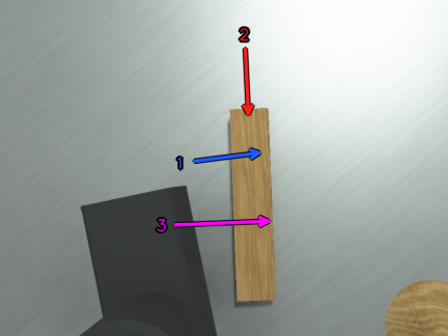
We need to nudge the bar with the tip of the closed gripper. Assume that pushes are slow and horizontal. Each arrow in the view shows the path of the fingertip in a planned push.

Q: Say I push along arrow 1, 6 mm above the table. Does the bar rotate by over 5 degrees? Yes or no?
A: Yes
